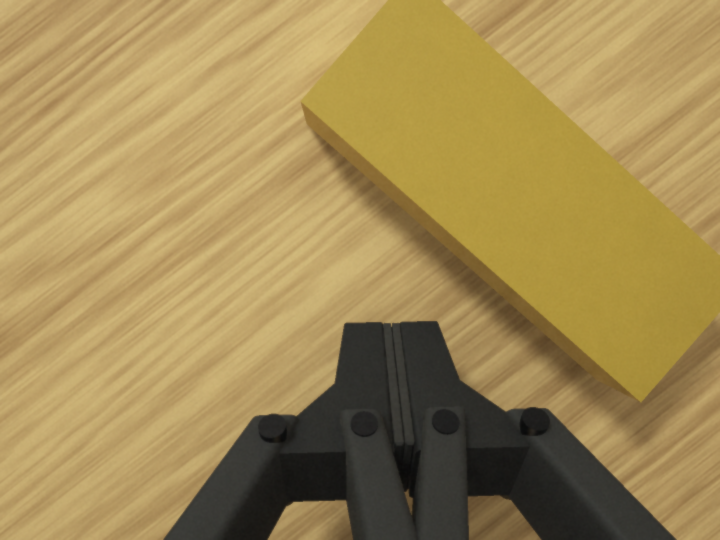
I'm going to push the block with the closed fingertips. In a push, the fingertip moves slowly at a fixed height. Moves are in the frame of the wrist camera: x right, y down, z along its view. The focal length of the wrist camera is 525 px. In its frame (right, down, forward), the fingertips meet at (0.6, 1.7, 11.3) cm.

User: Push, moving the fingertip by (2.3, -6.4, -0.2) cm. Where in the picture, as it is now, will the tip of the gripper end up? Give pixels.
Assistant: (496, 51)

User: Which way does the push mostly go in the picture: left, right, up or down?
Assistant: up

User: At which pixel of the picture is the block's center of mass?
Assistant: (513, 197)

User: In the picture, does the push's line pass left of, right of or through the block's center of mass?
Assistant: Left of it

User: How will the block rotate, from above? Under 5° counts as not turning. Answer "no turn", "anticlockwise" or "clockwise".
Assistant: clockwise

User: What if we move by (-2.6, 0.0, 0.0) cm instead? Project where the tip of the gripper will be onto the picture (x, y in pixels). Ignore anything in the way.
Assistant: (269, 349)

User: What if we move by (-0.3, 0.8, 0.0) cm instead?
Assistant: (374, 385)

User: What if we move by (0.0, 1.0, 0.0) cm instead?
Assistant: (389, 396)

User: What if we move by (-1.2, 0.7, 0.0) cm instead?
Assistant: (334, 379)
